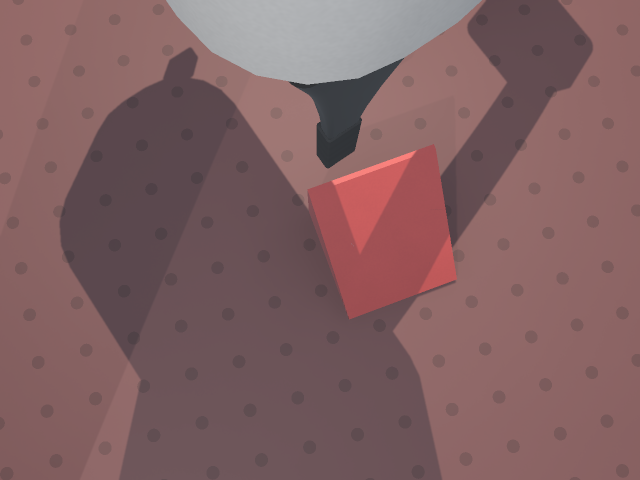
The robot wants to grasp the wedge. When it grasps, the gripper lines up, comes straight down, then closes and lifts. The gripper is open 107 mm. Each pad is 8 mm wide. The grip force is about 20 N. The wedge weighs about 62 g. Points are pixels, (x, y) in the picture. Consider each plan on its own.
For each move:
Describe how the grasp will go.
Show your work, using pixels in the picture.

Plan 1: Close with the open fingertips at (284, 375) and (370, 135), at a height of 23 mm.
Way in: clear.
The fingers overlap it by 23 mm from their tips.
They meet a corner or a slope.
That's too steep for friction to hold.
Answer: It slips out as the fingers close.

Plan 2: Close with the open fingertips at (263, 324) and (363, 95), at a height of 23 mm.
Way in: clear.
The fingers overlap it by 23 mm from their tips.
They meet a corner or a slope.
That's too steep for friction to hold.
Answer: It slips out as the fingers close.
